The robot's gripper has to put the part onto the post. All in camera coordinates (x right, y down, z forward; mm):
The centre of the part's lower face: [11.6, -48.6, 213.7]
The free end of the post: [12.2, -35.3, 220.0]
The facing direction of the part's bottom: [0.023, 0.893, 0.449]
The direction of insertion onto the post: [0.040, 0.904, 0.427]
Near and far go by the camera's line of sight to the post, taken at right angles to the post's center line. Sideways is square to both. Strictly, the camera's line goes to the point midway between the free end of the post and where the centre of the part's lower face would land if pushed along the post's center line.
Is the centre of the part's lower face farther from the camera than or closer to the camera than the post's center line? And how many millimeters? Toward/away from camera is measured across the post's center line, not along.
0 mm
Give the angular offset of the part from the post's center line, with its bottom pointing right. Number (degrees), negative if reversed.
-1
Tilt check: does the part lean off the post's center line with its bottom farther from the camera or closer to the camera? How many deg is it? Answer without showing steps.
Farther, 1 degree
